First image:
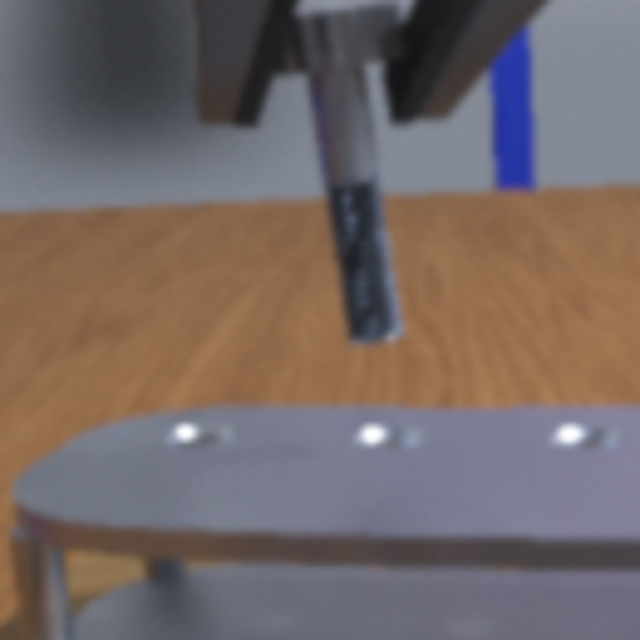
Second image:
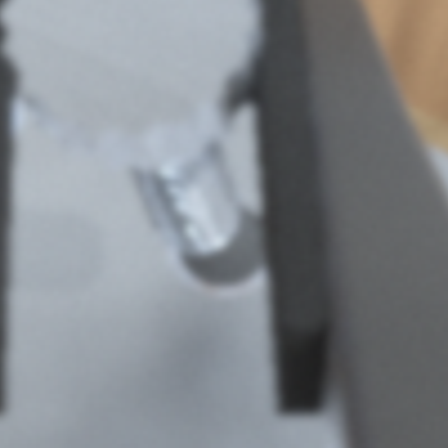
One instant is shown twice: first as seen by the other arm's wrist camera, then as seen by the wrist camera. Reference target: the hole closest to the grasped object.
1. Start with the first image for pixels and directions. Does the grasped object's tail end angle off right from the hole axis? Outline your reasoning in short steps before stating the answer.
Bottom at (375, 336)
30 mm back along its center line: (330, 39)
If it were straight, that would be at (362, 36)
The difference has a component of 31.3 px left
At about 10.22 px/mm, that's 31.3 / 10.22 = 3.1 mm
Its tail end leans asin(3.1 / 30) = 6° that way, so its bottom points right
Final answer: no
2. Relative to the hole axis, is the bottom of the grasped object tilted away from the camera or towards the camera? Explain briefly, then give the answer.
If it were straight, the grasped object would be seen about 79° from end-on
It's seen about 76° from end-on
Its tail end leans 79 - 76 = 3° towards the camera, so its bottom points away from the camera
Final answer: away
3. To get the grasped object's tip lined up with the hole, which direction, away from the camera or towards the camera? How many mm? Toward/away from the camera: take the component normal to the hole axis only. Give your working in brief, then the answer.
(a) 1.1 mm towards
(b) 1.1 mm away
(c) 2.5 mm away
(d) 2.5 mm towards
The first image: bottom at (375, 336), hole at (392, 437)
The second image: bottom at (196, 212), hole at (223, 240)
Let g be the gap along the axis, d the offset away from the first image's camera, and s the offset to the right in the first image
s ≈ -1.2 mm
In the first image it looks 10.2 mm out along the axis: 0.97 g + 0.26 d = 10.2
In the second image it looks 1.8 mm out along the axis: 0.34 g + 0.91 d - 0.24 s = 1.8
Solving: g = 11.2 mm, d = -2.5 mm
Final answer: c
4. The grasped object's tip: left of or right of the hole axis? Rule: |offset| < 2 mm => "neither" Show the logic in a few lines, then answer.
Bottom at (375, 336), hole at (392, 437)
Gap along the axis ≈ 11.2 mm
Pushed straight in, it lands at (380, 444)
Its miss has a component of 11.8 px left
Scale that way ≈ 9.76 px/mm
Offset = 11.8 / 9.76 = 1.2 mm
Final answer: neither
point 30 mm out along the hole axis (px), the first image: (379, 147)
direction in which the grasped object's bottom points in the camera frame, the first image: [0.14, 0.98, 0.16]
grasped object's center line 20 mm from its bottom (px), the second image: (157, 101)
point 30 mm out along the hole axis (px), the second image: (225, 69)
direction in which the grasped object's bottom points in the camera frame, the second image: [0.15, 0.41, 0.90]
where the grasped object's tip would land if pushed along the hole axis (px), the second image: (196, 269)
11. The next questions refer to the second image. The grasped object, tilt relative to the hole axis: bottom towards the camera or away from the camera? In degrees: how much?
1° away
